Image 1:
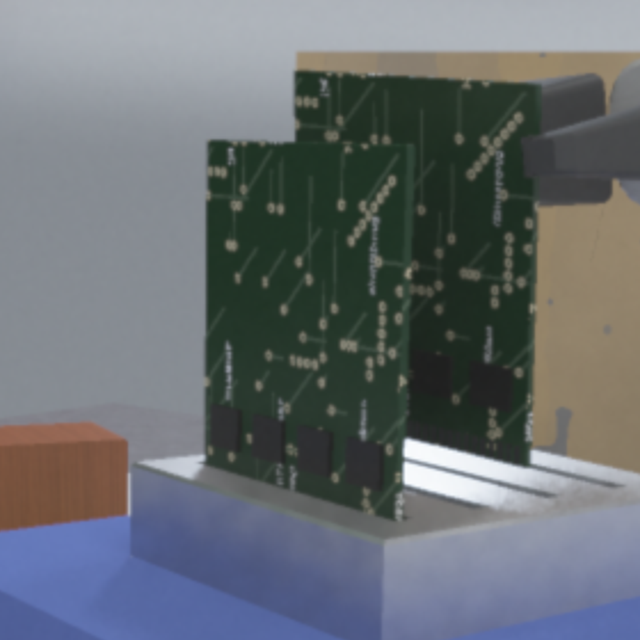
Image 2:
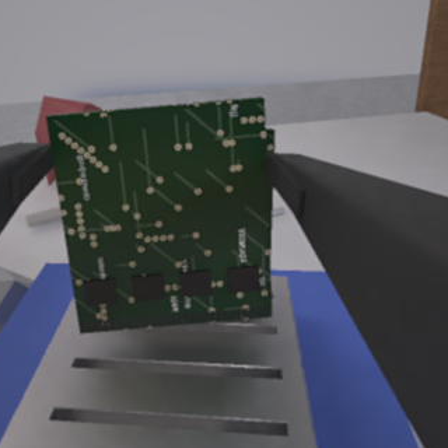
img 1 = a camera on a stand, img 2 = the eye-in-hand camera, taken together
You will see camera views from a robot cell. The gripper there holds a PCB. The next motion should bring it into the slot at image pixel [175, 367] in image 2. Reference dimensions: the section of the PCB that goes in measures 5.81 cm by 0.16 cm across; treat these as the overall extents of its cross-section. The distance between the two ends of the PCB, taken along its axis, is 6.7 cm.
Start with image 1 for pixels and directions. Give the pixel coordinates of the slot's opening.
[444, 469]

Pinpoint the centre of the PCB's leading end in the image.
[408, 438]

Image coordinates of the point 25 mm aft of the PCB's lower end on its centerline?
[409, 308]

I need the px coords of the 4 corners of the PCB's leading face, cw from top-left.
[302, 414], [307, 412], [527, 466], [521, 468]

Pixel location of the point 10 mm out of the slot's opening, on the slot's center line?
[446, 418]

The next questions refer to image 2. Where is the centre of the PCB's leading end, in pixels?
[176, 324]

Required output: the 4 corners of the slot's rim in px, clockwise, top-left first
[75, 357], [281, 368], [282, 378], [71, 366]

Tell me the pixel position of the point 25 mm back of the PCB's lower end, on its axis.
[169, 249]

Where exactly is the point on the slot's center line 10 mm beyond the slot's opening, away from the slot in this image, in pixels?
[173, 339]

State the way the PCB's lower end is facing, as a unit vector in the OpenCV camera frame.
[0.08, 0.96, 0.26]

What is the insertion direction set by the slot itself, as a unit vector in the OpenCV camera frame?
[0.03, 0.94, 0.34]

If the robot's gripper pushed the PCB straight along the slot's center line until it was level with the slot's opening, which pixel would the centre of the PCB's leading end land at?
[177, 342]

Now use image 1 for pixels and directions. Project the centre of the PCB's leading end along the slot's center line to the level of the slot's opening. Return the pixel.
[407, 474]

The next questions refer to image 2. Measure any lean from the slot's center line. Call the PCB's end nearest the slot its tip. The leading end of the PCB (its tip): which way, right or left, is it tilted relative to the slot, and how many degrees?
Right, 2.5°

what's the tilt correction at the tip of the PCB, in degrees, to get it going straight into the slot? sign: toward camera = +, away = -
-5.2°

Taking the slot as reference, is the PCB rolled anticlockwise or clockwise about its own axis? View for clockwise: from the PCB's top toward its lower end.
anticlockwise

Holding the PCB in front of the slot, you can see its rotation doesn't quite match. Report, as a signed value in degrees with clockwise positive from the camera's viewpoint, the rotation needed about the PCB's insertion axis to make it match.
+7.9 degrees

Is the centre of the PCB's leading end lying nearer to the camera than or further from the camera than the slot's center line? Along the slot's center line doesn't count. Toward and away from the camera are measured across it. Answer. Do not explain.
further

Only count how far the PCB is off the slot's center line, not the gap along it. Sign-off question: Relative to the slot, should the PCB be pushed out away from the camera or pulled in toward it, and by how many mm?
In toward the camera, 9.9 mm

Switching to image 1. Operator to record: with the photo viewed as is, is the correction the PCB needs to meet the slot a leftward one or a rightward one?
Rightward

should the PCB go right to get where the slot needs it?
yes
